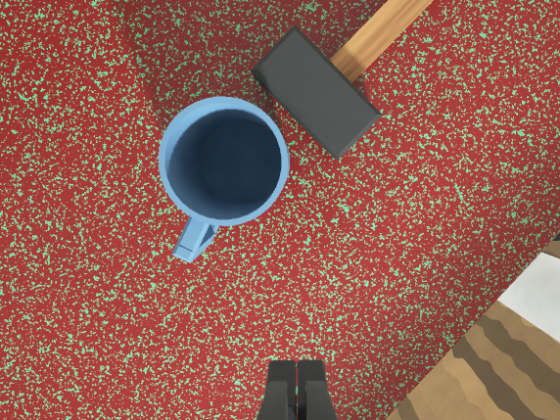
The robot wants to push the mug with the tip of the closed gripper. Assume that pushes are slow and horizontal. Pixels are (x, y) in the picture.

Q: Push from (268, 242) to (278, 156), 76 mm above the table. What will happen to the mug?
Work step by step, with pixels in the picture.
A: In the picture, it goes mostly up.
The center of mass is at (232, 170). Projected to the push's height, it's at (225, 171).
The push's line passes right of the center of mass.
Pushing up, right of the center of mass, turns it counterclockwise.
Answer: It slides, and turns counterclockwise by about 40° (seen from above).
